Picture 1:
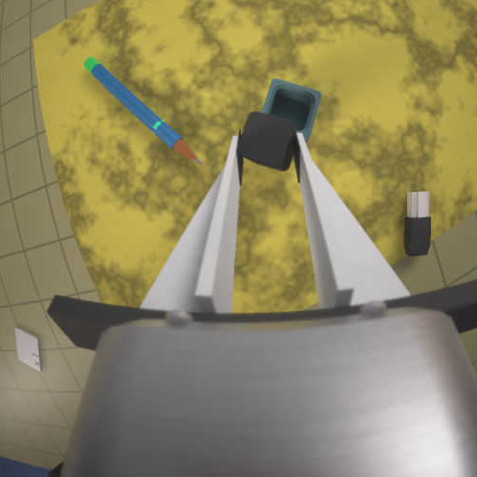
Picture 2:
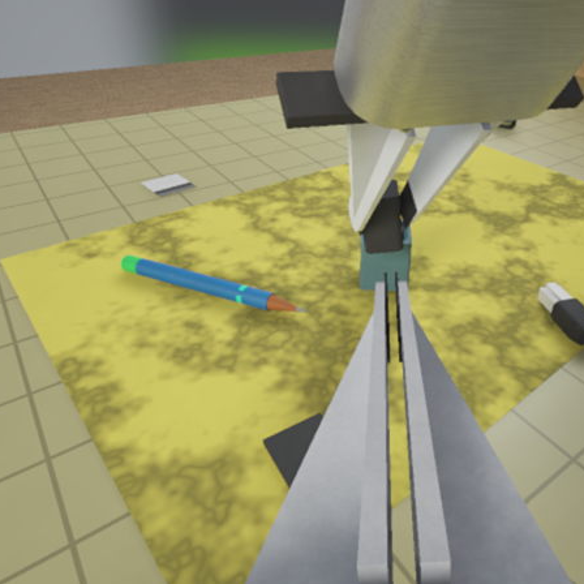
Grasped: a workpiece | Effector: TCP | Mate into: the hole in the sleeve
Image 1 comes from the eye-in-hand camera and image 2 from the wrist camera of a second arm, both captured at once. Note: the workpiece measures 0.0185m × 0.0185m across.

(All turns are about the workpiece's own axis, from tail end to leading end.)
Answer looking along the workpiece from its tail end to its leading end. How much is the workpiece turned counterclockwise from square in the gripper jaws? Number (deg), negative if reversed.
-20

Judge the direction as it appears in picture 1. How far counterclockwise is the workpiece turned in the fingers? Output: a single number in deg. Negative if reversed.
-20

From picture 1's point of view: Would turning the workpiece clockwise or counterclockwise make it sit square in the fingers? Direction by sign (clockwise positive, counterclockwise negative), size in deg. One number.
-20
